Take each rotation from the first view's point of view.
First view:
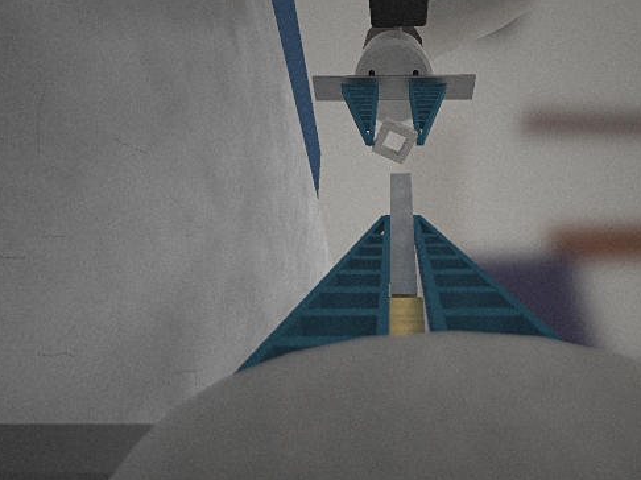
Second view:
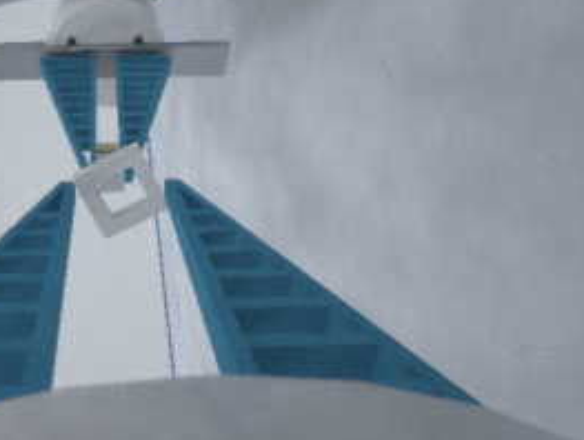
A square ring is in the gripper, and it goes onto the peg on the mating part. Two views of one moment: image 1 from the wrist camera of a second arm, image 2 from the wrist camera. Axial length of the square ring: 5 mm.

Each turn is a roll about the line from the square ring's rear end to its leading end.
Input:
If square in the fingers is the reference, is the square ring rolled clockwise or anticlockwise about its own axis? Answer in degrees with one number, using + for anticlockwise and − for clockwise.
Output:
-26
